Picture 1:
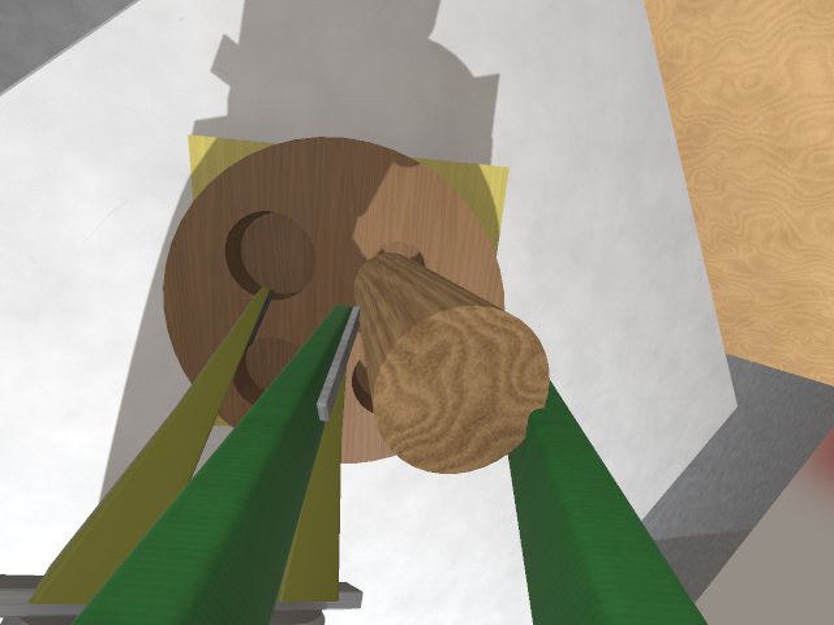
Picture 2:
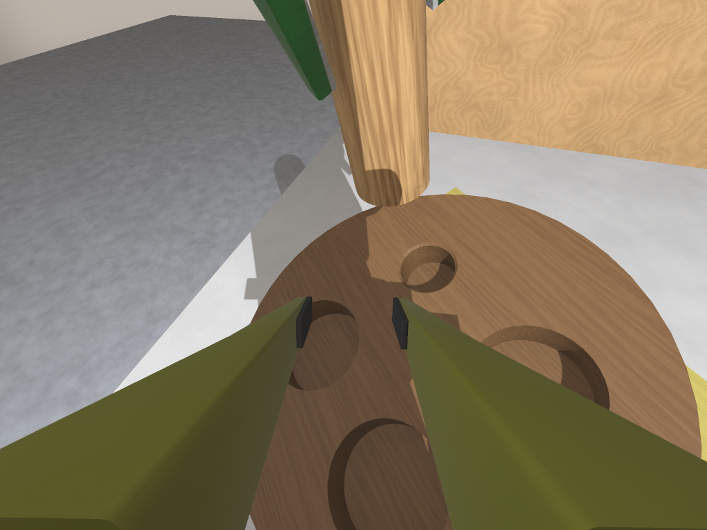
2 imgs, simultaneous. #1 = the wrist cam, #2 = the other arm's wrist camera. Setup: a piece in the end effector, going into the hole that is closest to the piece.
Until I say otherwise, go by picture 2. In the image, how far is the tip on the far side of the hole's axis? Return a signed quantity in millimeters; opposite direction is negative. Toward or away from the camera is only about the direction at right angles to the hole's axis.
-2

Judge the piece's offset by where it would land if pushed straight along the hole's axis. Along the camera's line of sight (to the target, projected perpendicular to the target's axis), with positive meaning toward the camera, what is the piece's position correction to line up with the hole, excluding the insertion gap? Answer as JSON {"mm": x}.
{"mm": -2}

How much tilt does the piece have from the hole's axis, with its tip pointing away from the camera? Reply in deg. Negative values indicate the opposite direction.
-3

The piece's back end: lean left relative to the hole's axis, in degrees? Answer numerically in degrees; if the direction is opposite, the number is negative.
-8
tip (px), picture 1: x=390, y=289
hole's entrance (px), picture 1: x=399, y=267
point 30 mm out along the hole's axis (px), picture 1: x=400, y=274
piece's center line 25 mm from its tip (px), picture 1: x=400, y=302
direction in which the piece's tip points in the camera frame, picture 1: [-0.21, -0.26, 0.94]
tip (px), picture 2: x=391, y=181
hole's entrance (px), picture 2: x=426, y=266
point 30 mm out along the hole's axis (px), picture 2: x=417, y=236
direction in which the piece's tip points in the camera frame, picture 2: [0.20, 0.60, 0.78]
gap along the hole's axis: 72 mm
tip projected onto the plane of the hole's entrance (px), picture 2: x=421, y=271
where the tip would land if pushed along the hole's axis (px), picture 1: x=392, y=267

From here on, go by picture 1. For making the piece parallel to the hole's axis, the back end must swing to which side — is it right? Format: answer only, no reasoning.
no

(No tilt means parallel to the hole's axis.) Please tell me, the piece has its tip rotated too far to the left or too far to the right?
Too far to the left.

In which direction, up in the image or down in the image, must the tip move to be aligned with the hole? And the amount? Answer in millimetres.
0 mm
